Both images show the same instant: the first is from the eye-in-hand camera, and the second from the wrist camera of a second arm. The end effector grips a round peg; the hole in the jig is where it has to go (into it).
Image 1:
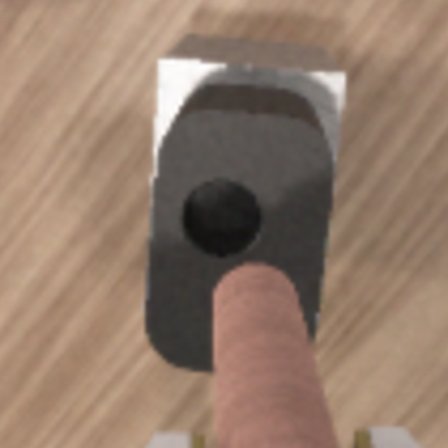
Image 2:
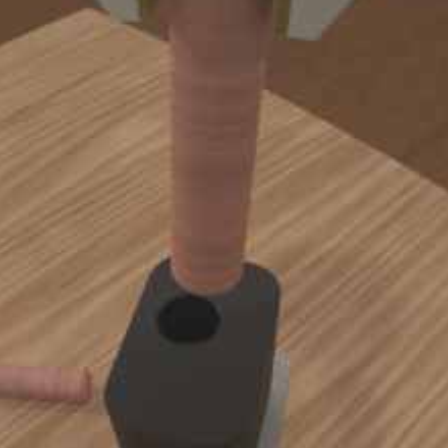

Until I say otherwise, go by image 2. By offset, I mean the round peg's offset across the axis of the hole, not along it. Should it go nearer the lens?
No

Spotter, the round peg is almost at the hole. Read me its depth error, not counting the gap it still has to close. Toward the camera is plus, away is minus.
+9.7 mm

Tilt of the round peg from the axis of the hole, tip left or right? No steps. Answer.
Left

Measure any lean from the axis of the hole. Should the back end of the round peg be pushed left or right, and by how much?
Left, 3°

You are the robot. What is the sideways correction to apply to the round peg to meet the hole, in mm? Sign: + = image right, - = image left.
-5.1 mm

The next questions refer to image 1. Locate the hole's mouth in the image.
(222, 220)

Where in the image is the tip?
(254, 301)

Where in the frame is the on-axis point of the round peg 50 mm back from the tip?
(272, 417)

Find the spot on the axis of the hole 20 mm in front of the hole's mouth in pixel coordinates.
(218, 246)

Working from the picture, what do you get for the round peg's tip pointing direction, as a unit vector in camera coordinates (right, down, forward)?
[-0.01, -0.15, 0.99]

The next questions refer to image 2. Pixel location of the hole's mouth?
(188, 317)

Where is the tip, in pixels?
(206, 271)

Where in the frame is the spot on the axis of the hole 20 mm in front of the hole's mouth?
(184, 267)

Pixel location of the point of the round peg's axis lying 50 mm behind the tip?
(216, 75)

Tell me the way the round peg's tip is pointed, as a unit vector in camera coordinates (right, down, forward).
[-0.05, 0.59, 0.80]

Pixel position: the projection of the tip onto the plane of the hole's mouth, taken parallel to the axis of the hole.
(209, 346)

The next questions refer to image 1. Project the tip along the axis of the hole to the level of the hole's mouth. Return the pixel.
(255, 258)

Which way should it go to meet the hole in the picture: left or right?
Left

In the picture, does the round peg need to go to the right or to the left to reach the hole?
It needs to go to the left.

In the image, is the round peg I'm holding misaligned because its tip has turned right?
No

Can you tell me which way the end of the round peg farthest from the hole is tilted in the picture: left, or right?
Right
